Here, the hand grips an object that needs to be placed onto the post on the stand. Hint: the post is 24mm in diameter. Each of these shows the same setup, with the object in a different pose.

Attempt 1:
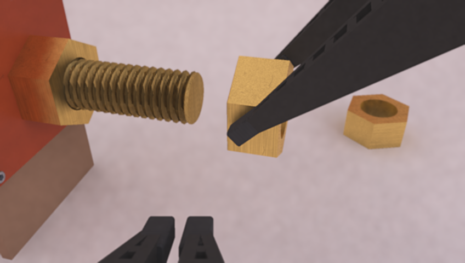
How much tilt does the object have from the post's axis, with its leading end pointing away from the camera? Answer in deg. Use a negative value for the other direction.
0.0
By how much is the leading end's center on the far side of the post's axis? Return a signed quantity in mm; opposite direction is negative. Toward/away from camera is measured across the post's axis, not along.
0
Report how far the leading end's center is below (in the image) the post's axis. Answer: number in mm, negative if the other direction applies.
0

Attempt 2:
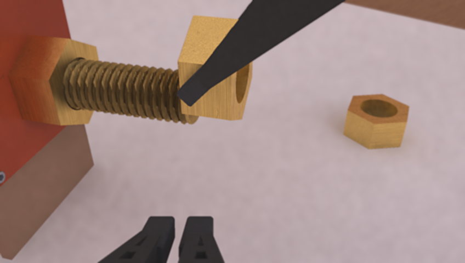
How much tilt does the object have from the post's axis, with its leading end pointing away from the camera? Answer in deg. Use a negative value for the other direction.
-0.3
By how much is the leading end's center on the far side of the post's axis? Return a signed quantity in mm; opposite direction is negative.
-8
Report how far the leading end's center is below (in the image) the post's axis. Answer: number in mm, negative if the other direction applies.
-13

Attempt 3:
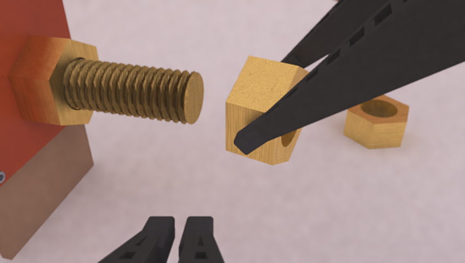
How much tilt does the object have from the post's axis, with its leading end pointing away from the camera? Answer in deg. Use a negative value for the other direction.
11.3
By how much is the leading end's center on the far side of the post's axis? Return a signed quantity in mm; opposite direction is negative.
-4
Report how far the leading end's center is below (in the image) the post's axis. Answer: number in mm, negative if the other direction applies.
0

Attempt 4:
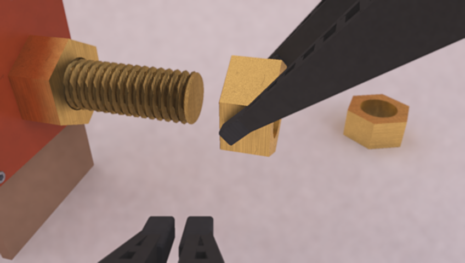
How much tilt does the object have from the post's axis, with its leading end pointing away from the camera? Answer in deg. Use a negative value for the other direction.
0.0
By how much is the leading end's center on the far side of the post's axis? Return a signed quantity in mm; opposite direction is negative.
0
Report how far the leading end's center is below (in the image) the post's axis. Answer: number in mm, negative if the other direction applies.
0
